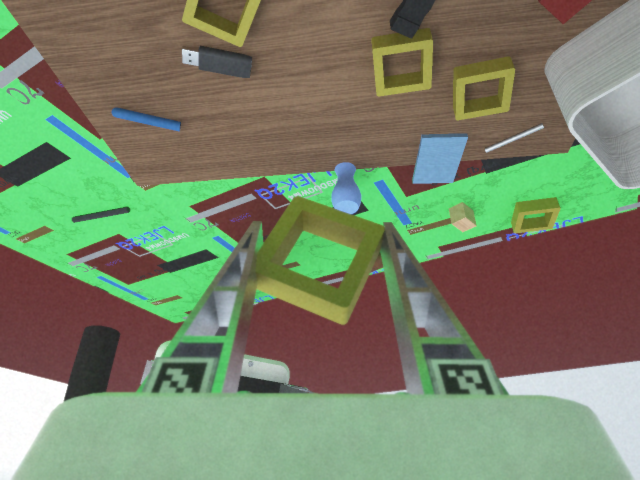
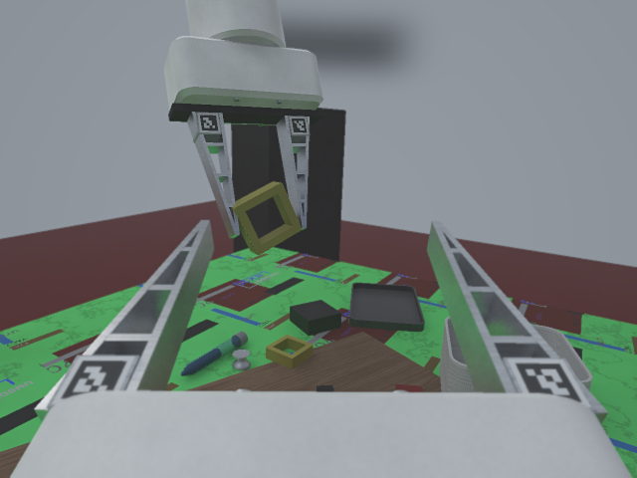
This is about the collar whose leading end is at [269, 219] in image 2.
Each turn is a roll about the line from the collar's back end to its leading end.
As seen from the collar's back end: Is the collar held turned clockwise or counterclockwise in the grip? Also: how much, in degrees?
clockwise, 24.3°

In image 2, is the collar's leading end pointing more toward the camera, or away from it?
toward

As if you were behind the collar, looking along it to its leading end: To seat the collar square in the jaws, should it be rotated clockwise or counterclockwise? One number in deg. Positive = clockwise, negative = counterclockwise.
-24.3

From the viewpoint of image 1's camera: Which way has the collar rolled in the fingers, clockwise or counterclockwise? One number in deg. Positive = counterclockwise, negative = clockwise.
-24.3
